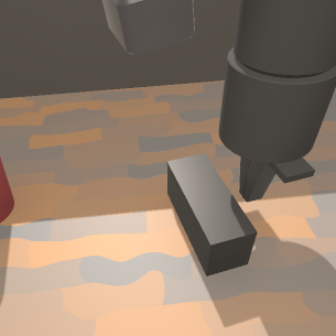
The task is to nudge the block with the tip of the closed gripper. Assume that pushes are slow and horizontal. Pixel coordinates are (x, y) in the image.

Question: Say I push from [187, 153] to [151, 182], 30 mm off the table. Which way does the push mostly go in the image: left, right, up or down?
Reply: left

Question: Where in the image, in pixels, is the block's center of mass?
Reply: [205, 210]

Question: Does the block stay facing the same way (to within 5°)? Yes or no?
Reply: No
